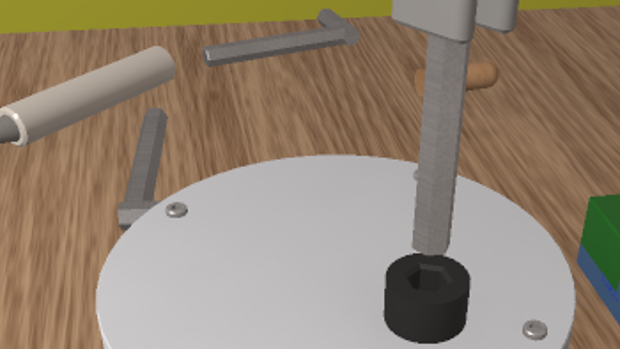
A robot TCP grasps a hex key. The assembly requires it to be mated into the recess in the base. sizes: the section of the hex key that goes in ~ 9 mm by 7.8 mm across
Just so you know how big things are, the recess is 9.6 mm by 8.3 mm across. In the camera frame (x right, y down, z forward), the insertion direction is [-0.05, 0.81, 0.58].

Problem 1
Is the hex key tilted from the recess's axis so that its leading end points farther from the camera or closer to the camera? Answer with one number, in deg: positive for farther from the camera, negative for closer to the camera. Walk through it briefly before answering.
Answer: If it were straight, the hex key would be seen about 55° from end-on
It's seen about 60° from end-on
Its rear end leans 60 - 55 = 5° farther from the camera, so its leading end points closer to the camera
Answer: -5

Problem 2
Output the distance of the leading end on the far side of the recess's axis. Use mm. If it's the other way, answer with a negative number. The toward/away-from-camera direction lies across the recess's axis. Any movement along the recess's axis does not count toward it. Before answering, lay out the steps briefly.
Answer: Leading end at [430, 248], recess at [428, 277]
Gap along the axis ≈ 8.3 mm
Pushed straight in, it lands at [428, 277]
Its miss has a component of 0.3 px farther from the camera
Scale that way ≈ 2.58 px/mm
Offset = 0.3 / 2.58 = 0.1 mm
Answer: 0.1

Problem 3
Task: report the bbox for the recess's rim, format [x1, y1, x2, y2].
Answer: [408, 266, 447, 289]

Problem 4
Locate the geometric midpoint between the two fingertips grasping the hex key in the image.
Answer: [453, 26]

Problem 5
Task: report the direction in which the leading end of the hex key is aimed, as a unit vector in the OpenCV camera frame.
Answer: [-0.07, 0.86, 0.51]

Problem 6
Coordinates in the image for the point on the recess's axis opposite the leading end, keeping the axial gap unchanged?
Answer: [430, 248]
